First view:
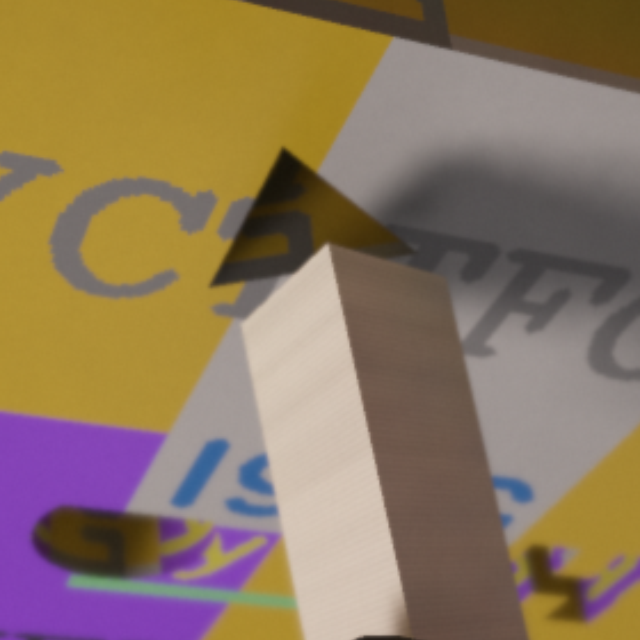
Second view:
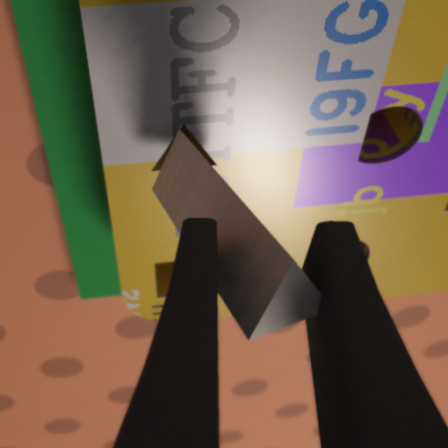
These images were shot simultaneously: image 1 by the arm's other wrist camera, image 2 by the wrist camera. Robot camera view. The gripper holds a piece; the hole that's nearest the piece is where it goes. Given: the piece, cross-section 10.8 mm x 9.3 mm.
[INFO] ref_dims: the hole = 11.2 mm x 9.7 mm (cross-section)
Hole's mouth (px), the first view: (303, 232)
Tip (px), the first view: (338, 283)
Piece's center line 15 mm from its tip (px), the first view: (402, 580)
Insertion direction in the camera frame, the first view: [-0.05, -0.87, 0.50]
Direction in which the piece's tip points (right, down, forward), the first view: [-0.19, -0.96, 0.19]
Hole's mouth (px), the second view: (184, 154)
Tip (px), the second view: (182, 164)
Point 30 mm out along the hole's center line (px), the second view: (213, 319)
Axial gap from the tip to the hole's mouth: 4 mm
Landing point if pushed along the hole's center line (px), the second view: (179, 148)
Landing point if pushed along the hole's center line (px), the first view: (331, 227)
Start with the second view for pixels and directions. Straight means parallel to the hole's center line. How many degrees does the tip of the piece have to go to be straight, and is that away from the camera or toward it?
12°, toward the camera
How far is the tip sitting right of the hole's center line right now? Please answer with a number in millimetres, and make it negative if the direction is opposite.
-1
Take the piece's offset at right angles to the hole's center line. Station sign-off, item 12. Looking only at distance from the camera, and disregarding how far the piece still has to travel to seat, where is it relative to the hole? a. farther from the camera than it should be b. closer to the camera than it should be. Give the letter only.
b
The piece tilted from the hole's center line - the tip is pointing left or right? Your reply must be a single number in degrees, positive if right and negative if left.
-16
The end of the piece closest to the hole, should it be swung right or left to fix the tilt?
It should be swung right.
